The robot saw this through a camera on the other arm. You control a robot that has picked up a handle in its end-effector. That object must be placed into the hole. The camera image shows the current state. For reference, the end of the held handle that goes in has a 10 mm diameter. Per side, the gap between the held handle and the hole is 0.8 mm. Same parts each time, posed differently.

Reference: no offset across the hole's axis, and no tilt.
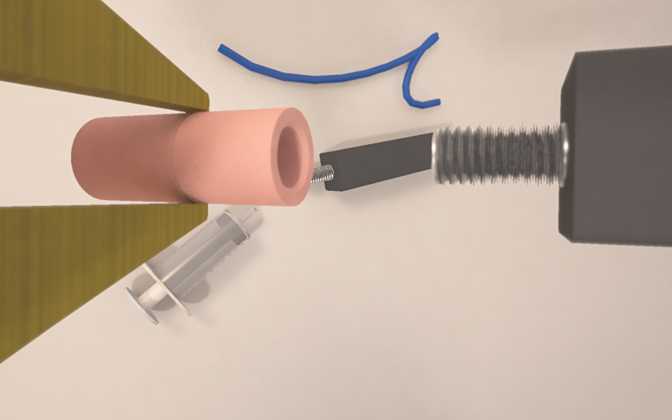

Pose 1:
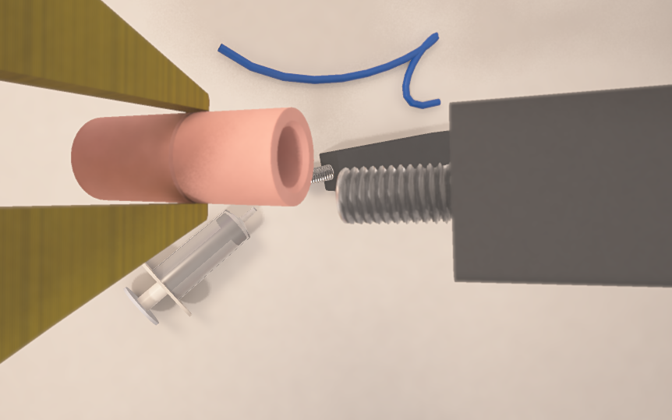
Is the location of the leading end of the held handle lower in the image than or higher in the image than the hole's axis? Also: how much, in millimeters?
6.9 mm lower
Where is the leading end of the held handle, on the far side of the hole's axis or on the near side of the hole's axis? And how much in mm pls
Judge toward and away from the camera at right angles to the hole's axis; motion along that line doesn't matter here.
2.5 mm to the near side
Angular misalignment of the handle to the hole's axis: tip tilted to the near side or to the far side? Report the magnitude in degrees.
1 degree to the near side
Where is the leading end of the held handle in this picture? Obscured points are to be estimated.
(344, 196)
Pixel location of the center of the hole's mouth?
(294, 157)
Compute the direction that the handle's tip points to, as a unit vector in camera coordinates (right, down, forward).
[-0.94, 0.03, 0.35]
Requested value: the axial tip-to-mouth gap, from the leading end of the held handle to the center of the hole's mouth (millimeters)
10.9

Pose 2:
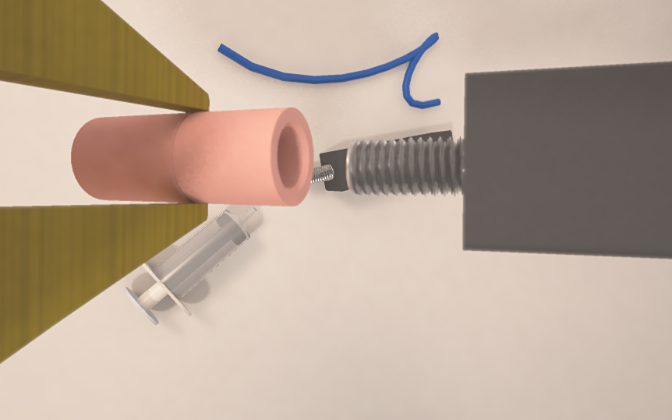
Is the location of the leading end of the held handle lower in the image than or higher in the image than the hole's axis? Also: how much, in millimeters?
1.9 mm lower
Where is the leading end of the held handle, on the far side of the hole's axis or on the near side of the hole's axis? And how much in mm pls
1.2 mm to the near side
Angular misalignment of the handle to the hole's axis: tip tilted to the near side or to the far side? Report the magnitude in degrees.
2 degrees to the near side
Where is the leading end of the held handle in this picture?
(353, 167)
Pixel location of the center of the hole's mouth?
(294, 157)
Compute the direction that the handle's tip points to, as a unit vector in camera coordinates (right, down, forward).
[-0.94, -0.01, 0.34]
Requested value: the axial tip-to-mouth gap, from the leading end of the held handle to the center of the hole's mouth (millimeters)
12.0

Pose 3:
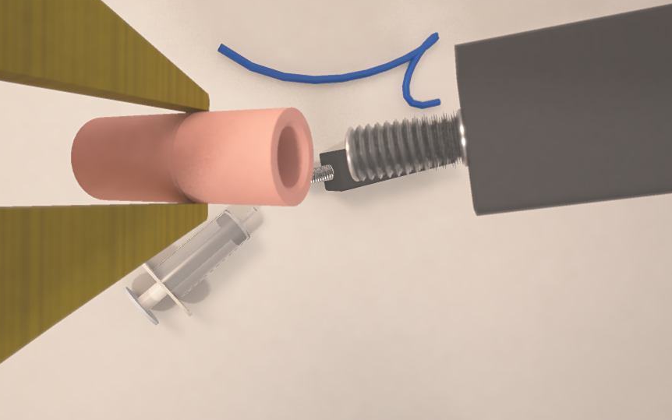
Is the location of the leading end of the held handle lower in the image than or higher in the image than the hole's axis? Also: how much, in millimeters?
0.4 mm higher
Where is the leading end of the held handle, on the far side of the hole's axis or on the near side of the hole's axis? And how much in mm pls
0.4 mm to the near side
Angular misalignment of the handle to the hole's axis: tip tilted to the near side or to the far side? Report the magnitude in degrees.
6 degrees to the near side
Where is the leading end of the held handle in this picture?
(351, 154)
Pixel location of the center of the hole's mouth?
(294, 157)
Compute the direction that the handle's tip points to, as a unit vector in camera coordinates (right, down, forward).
[-0.95, 0.12, 0.27]
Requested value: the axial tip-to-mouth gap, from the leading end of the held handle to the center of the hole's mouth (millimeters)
11.5

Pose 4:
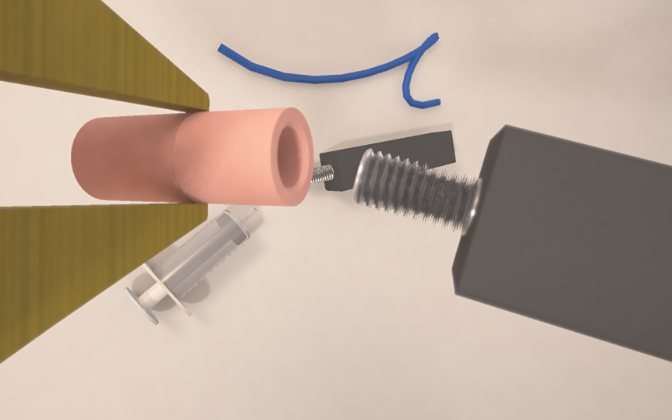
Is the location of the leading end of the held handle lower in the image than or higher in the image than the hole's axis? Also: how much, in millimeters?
3.3 mm lower
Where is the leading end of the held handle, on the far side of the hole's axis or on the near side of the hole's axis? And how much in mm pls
2.7 mm to the near side
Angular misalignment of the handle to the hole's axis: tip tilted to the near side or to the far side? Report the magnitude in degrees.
8 degrees to the near side
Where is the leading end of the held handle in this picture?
(360, 175)
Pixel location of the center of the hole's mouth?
(294, 157)
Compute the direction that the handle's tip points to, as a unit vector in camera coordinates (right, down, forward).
[-0.94, -0.27, 0.22]
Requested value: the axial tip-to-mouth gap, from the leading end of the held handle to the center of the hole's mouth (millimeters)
13.9

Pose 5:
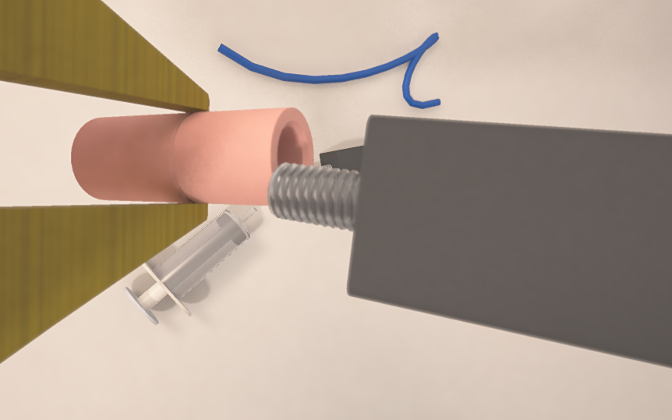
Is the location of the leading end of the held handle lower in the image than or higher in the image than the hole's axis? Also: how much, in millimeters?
6.0 mm lower
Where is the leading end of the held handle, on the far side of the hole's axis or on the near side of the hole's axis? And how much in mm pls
6.5 mm to the near side
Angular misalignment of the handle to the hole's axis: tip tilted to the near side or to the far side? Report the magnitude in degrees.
4 degrees to the far side
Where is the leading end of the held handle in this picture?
(281, 190)
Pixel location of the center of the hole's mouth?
(294, 157)
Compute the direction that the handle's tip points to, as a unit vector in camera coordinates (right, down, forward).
[-0.89, -0.12, 0.44]
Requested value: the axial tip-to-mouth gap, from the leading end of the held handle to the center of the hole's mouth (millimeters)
0.7

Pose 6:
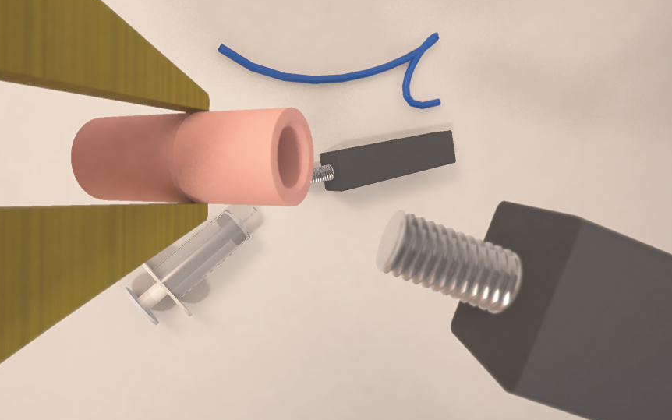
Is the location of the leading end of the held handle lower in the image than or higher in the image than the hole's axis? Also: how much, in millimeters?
13.3 mm lower
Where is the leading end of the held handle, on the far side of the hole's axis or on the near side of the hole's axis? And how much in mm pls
10.7 mm to the near side
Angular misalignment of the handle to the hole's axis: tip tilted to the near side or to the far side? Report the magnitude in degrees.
28 degrees to the near side
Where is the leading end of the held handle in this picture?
(388, 239)
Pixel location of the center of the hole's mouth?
(294, 157)
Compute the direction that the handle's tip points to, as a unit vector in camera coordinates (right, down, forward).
[-0.93, -0.35, -0.10]
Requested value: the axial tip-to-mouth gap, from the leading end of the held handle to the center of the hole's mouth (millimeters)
21.0

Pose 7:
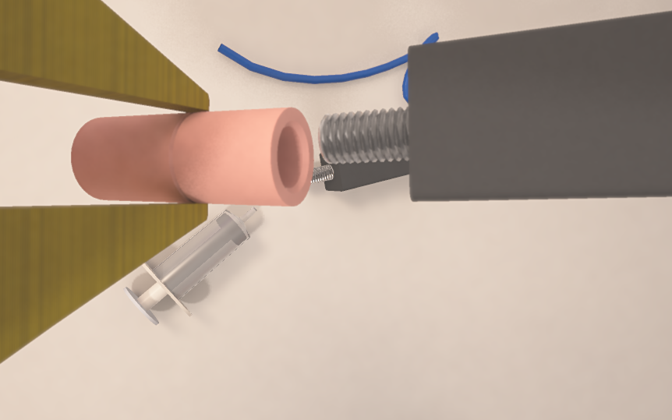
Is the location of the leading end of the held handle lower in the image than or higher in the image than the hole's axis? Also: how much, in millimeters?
3.3 mm higher
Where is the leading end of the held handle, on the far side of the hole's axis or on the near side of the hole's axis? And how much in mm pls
7.0 mm to the far side
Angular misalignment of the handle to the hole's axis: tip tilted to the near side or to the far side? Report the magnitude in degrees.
2 degrees to the far side
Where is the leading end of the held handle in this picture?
(328, 139)
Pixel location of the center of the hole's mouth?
(294, 157)
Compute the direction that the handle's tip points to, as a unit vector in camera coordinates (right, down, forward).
[-0.91, 0.02, 0.41]
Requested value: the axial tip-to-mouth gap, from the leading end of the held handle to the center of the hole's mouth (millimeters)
4.0
